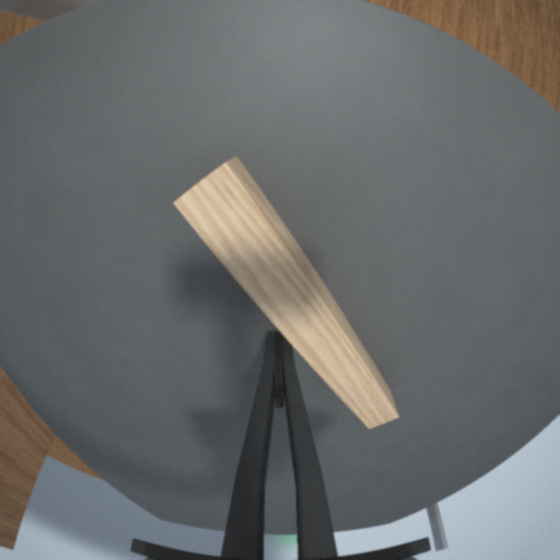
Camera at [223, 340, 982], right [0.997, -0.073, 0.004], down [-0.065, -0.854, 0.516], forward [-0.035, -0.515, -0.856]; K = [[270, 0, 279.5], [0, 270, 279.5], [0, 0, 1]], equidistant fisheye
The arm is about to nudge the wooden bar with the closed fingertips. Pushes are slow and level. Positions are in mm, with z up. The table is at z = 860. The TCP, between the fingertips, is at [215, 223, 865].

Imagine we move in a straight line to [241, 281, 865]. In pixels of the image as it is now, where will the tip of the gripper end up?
[325, 257]

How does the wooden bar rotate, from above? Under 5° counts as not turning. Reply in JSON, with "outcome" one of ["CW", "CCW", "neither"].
{"outcome": "CW"}
